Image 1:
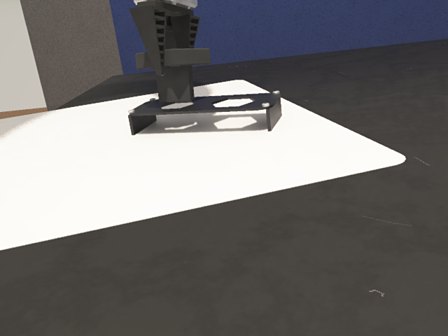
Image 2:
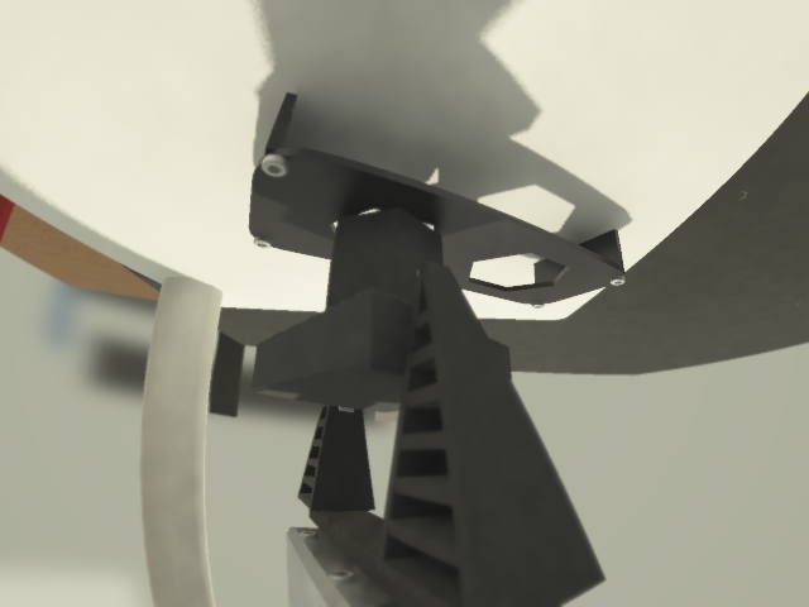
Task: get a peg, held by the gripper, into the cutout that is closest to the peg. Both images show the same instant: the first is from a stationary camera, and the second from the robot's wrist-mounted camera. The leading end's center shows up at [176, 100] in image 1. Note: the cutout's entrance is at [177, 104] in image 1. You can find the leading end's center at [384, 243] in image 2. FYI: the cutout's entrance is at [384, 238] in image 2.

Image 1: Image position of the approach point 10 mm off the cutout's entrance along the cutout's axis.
[175, 94]
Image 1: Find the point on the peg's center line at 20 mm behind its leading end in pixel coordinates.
[175, 79]
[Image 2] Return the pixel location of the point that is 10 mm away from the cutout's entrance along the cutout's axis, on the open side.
[381, 267]
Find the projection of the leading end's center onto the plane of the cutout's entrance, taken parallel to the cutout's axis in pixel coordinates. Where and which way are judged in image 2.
[385, 234]
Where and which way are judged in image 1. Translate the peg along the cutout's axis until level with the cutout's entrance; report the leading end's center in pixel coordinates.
[177, 103]
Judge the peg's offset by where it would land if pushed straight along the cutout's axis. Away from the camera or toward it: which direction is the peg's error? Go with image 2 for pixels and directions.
Toward the camera.
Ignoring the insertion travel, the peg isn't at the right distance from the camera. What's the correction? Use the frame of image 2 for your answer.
Move it farther from the camera.
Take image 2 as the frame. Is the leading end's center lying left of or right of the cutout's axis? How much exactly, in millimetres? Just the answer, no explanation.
0.1 mm right
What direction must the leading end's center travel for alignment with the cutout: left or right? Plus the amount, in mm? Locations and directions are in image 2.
0.1 mm left
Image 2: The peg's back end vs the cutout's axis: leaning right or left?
Right
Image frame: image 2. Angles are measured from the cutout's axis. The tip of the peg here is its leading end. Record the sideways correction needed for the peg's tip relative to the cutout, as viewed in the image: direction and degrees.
Right, 2.9°
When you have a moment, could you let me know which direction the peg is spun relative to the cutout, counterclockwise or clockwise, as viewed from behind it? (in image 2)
Clockwise
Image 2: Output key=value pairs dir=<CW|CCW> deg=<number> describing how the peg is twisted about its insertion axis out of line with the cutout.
dir=CW deg=20.8
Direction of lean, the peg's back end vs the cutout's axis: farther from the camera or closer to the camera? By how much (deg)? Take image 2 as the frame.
8.9° closer
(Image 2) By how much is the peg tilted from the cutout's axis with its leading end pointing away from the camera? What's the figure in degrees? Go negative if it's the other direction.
8.9
